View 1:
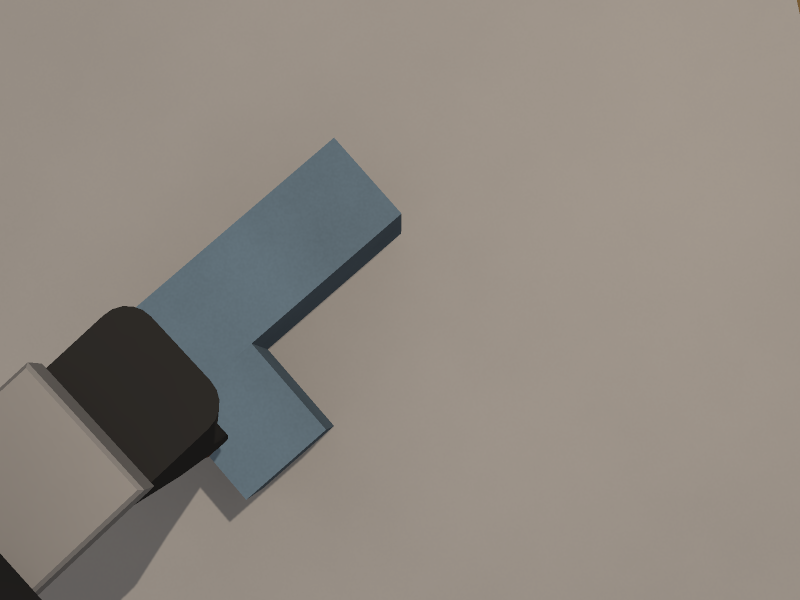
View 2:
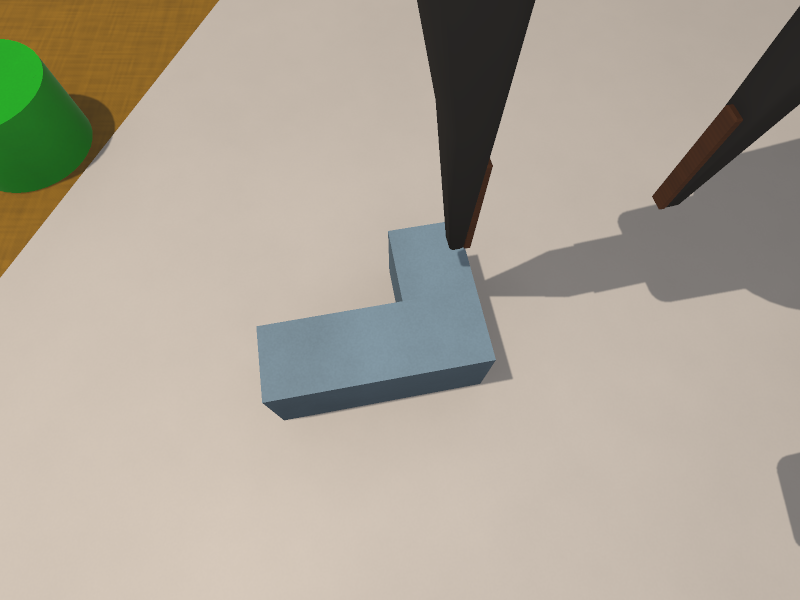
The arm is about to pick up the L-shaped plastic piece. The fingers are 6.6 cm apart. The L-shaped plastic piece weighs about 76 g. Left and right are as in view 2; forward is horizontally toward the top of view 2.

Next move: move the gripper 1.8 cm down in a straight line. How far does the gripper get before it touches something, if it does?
About 1.3 cm
